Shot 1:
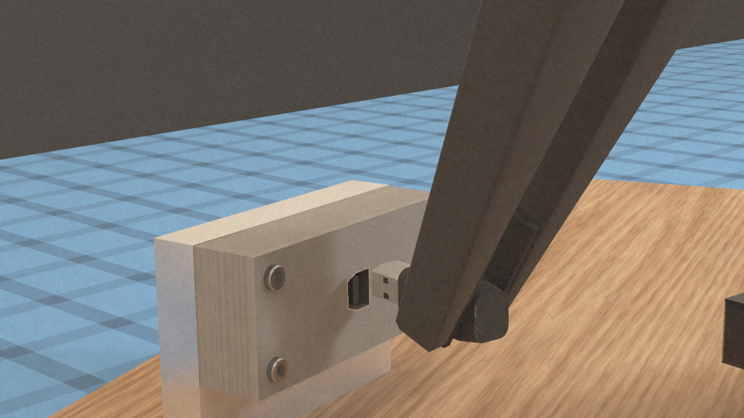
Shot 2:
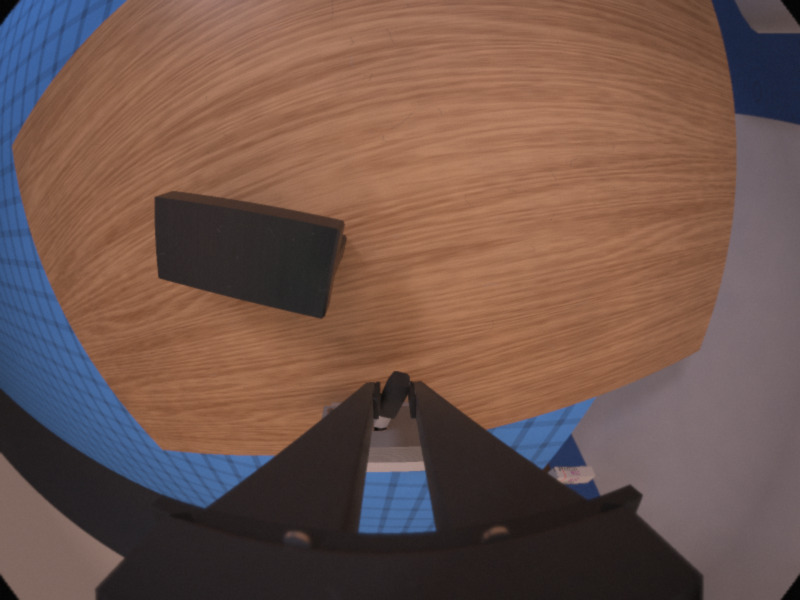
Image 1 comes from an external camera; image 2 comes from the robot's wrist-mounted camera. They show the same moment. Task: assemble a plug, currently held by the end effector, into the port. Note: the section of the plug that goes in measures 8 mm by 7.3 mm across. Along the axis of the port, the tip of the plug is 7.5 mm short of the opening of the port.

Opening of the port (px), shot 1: (358, 290)
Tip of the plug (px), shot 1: (384, 280)
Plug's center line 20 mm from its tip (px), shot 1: (439, 299)
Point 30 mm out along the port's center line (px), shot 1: (470, 312)
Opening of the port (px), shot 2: (380, 425)
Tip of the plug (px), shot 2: (380, 422)
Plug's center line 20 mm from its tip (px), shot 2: (390, 400)
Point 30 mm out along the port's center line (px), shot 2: (377, 390)
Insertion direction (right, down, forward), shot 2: [0.01, 0.88, 0.47]
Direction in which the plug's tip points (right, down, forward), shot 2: [-0.32, 0.83, 0.46]
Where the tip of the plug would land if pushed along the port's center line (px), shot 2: (380, 430)
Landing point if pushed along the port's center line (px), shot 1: (357, 275)
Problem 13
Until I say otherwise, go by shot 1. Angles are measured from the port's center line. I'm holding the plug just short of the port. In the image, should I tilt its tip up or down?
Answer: Down
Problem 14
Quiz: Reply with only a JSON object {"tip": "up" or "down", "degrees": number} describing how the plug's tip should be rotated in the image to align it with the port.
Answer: {"tip": "down", "degrees": 5}
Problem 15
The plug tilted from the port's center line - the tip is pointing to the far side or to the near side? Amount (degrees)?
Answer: Far side, 18 degrees
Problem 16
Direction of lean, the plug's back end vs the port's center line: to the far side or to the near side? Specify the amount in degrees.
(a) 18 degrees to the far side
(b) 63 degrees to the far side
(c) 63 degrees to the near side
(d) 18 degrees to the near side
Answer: d
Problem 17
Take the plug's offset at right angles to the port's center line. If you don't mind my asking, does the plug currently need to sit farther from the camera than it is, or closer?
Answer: farther
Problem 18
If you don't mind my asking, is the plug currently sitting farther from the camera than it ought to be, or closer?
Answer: closer
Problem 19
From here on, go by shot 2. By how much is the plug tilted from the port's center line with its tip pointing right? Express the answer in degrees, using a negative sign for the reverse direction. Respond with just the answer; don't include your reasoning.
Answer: -19
